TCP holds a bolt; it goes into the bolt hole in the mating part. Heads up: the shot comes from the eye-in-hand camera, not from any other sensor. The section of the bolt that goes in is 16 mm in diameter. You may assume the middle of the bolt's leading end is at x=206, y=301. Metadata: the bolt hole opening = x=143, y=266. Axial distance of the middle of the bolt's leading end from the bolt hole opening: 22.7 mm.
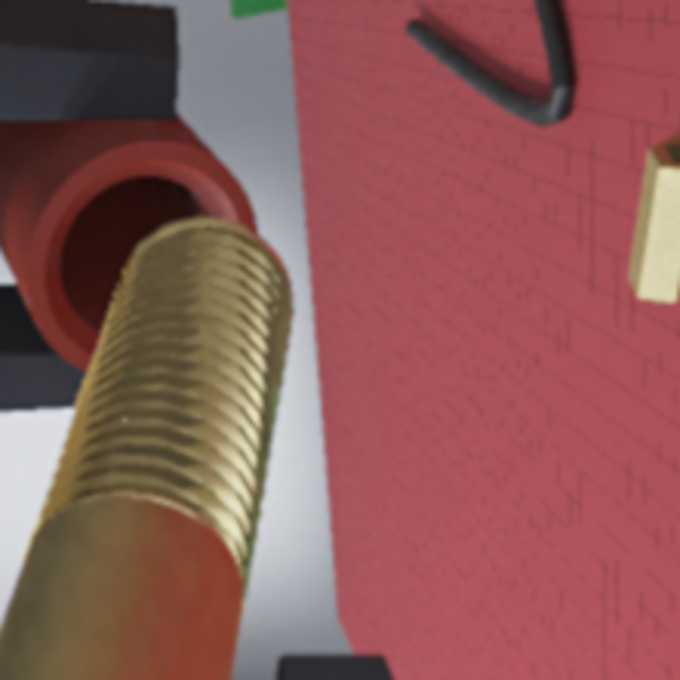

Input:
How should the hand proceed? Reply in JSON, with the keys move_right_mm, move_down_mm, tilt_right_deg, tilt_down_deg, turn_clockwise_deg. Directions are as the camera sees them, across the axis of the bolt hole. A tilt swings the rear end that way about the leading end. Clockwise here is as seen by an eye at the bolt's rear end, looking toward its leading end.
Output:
{"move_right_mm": 0.5, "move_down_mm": 5.2, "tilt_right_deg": 22, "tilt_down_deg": -4, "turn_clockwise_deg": 0}
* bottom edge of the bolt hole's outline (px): x=138, y=345
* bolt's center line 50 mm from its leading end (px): x=120, y=633
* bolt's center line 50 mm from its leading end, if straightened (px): x=422, y=594
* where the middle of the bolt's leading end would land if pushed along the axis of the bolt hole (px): x=142, y=214
